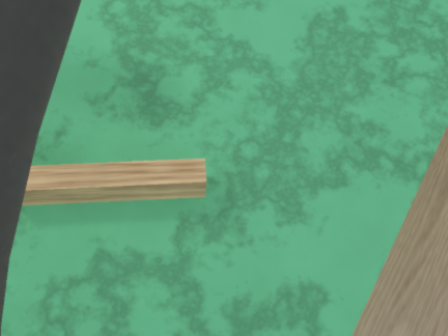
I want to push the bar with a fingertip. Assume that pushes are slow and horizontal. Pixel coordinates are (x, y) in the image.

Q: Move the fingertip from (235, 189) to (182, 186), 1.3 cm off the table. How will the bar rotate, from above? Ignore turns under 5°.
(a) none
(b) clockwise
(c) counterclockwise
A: a
